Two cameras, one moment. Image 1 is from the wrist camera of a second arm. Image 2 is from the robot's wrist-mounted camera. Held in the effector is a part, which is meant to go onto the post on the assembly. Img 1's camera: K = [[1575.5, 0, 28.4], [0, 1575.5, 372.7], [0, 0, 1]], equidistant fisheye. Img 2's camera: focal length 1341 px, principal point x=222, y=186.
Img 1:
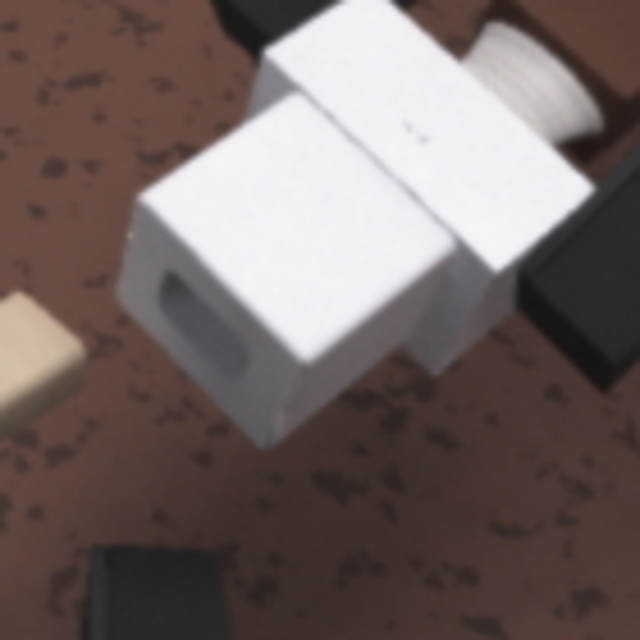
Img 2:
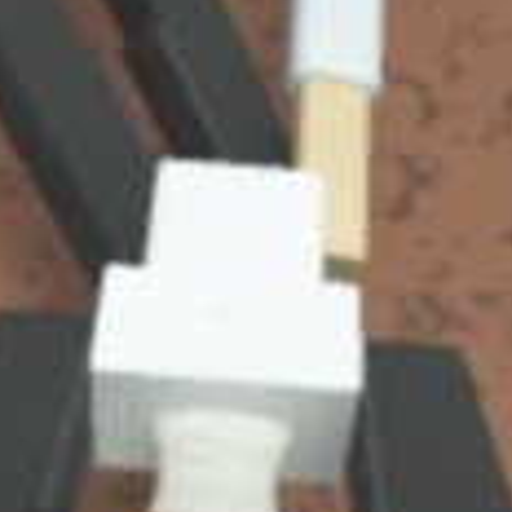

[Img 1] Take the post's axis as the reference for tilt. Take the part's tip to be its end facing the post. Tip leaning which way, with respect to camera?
Away from the camera.

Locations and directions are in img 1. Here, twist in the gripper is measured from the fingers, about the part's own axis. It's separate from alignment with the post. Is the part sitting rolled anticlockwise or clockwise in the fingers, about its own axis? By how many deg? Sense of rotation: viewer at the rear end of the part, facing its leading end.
0°

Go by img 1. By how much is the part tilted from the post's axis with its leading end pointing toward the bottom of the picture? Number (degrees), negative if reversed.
4

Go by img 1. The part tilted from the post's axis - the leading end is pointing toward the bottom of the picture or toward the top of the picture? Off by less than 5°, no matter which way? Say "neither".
neither

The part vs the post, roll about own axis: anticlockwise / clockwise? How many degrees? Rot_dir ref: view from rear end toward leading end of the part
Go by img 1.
Anticlockwise, 11°

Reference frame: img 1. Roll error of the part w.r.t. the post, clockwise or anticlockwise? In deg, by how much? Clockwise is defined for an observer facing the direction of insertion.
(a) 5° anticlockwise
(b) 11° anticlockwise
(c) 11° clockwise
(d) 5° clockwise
b

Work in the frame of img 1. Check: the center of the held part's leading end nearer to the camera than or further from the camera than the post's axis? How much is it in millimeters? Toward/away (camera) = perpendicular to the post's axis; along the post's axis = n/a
Nearer, 15.9 mm

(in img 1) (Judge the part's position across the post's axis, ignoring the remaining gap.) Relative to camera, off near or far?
Near
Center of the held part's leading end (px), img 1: x=202, y=328
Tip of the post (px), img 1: x=47, y=342
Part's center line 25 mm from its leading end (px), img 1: x=431, y=160
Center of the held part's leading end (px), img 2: x=238, y=212
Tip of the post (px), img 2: x=325, y=266
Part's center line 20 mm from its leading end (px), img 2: x=226, y=363
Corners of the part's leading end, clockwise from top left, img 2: x=159, y=159, x=324, y=172, x=311, y=262, x=158, y=249
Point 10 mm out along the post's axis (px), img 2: x=322, y=343
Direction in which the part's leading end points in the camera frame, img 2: [0.07, -0.72, 0.69]
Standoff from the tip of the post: 2.0 mm
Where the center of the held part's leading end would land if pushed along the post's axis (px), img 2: x=239, y=196
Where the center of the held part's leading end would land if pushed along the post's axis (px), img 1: x=182, y=341

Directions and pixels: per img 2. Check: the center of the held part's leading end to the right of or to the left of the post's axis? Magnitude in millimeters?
Left, 10.0 mm
